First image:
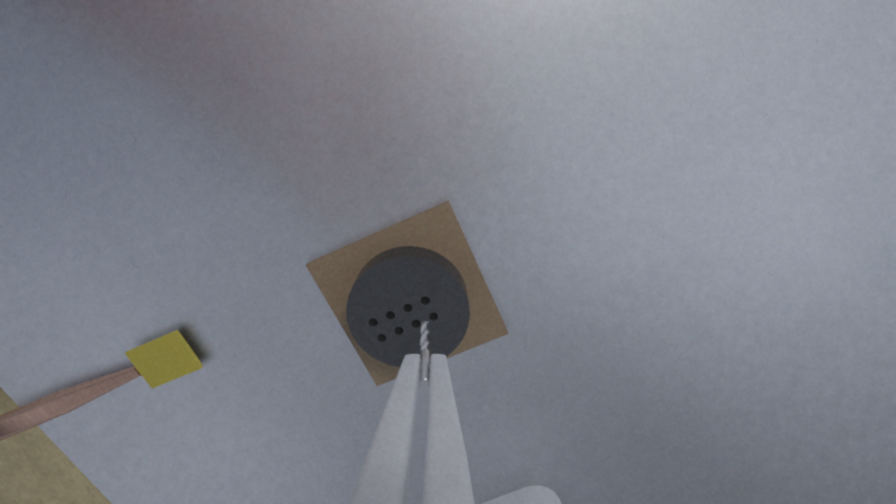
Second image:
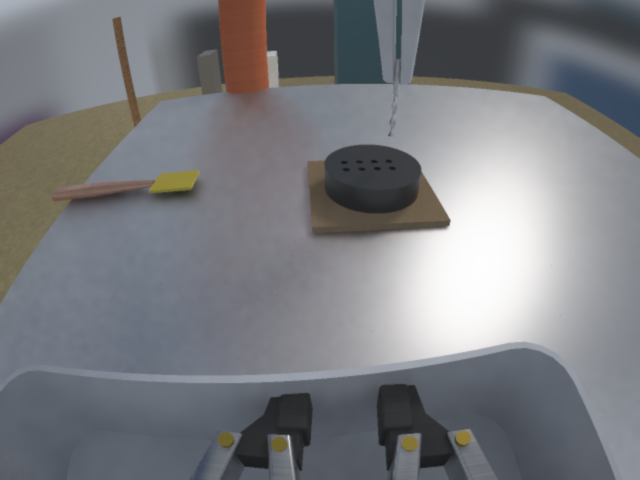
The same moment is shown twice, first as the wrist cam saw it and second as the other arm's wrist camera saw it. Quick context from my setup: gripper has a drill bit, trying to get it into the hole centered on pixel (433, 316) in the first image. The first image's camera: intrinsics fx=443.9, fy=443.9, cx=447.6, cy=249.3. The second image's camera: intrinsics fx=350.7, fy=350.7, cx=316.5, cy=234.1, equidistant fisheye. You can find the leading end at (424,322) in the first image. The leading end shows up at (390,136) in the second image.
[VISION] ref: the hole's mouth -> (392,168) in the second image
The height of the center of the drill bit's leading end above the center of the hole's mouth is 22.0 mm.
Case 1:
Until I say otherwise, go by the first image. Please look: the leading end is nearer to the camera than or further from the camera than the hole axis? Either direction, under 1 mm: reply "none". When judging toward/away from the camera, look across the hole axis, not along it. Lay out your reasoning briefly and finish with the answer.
The first image: leading end at (424,322), hole at (433,316)
The second image: leading end at (390,136), hole at (392,168)
Let g be the gap along the axis, d the offset away from the first image's camera, and s the offset to the right in the first image
s ≈ -4.7 mm
In the first image it looks 3.4 mm out along the axis: 0.46 g + 0.89 d + 0.02 s = 3.4
In the second image it looks 23.3 mm out along the axis: 0.89 g - 0.45 d - 0.09 s = 23.3
Solving: g = 22.0 mm, d = -7.4 mm
So: Nearer
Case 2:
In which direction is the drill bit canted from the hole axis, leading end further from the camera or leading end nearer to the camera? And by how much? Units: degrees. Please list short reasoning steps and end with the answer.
If it were straight, the drill bit would be seen about 28° from end-on
It's seen about 27° from end-on
Its tail end leans 28 - 27 = 1° nearer to the camera, so its leading end points further from the camera
So: 1° further
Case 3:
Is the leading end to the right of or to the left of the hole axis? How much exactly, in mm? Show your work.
Leading end at (424,322), hole at (433,316)
Gap along the axis ≈ 22.0 mm
Pushed straight in, it lands at (425,304)
Its miss has a component of 8.0 px to the left
Scale that way ≈ 1.7 px/mm
Offset = 8.0 / 1.7 = 4.7 mm
So: 4.7 mm left
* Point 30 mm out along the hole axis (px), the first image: (432,342)
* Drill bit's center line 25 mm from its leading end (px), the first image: (424,345)
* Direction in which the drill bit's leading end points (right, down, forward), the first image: [-0.05, -0.30, 0.95]
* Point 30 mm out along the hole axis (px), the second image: (395,130)
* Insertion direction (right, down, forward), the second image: [0.02, 0.78, 0.62]
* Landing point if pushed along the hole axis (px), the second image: (388,162)
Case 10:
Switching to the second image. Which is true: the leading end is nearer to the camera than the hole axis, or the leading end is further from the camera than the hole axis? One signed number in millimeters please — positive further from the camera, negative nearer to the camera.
+8.2
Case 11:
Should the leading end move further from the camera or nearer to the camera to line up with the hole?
Nearer
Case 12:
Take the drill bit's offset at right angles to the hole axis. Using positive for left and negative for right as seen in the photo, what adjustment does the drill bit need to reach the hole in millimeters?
-3.2 mm
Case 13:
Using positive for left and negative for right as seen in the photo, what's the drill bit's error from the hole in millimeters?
+3.2 mm
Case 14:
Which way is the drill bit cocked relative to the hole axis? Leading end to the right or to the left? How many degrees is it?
2° left
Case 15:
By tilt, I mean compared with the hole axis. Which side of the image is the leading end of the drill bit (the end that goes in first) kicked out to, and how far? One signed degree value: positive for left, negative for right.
2°
